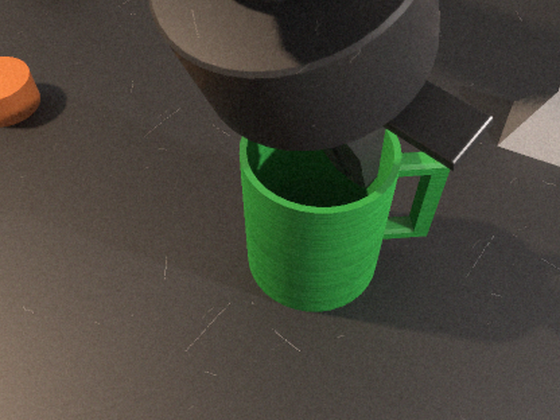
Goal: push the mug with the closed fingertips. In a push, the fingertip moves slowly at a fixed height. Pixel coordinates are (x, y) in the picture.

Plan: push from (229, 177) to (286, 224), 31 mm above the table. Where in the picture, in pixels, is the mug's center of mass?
(325, 213)

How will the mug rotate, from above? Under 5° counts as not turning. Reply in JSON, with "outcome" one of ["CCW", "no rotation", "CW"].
{"outcome": "CCW"}
